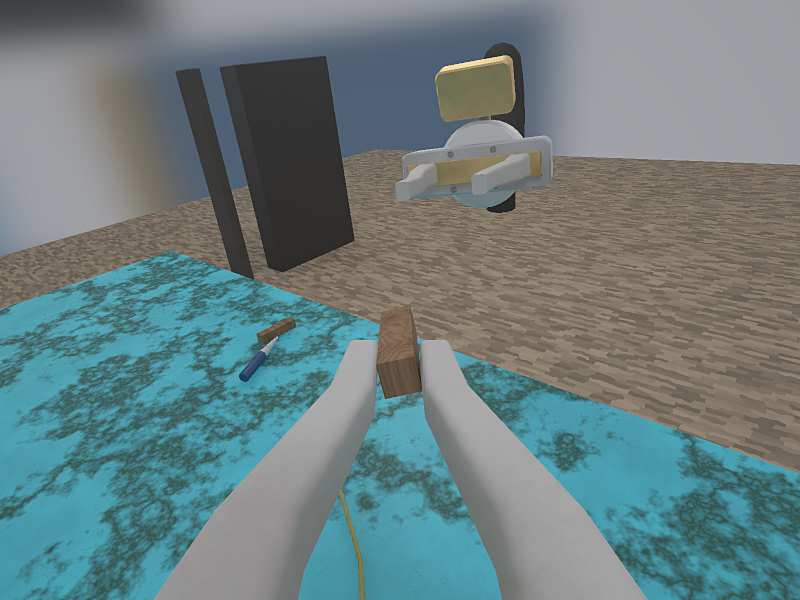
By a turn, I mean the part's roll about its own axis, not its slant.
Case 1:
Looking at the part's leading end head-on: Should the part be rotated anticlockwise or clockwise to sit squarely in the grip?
anticlockwise

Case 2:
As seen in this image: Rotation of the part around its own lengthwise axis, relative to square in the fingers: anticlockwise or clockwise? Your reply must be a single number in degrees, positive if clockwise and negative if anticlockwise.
-13

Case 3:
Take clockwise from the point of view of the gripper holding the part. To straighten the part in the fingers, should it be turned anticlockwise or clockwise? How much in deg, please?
13° clockwise

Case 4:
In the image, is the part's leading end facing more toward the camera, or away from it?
away
